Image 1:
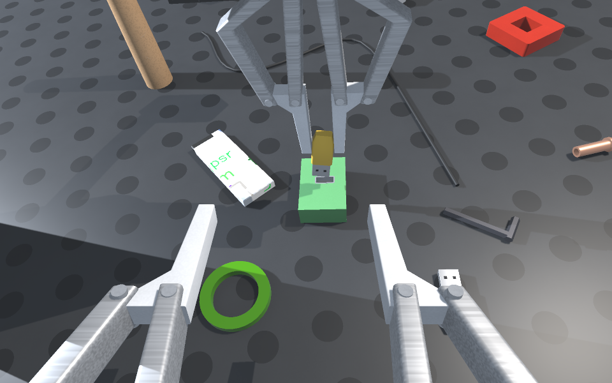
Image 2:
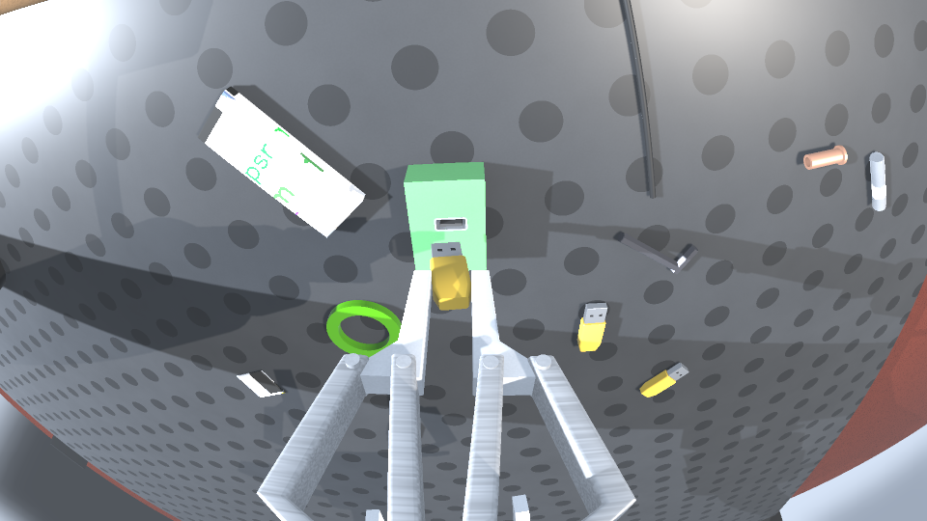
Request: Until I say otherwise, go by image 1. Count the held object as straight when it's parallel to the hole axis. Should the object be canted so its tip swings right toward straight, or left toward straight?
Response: Right
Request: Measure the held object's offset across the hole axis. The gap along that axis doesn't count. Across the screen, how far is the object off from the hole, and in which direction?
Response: 2.4 mm to the left
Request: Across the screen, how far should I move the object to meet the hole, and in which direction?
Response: 2.4 mm to the right
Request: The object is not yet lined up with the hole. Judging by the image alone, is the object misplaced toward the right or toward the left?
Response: Toward the left
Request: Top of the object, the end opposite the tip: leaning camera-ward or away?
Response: Away
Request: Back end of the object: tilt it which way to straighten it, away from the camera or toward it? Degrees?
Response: Toward the camera, 3.3°
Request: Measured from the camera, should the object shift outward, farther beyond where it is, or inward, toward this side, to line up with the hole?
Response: Outward
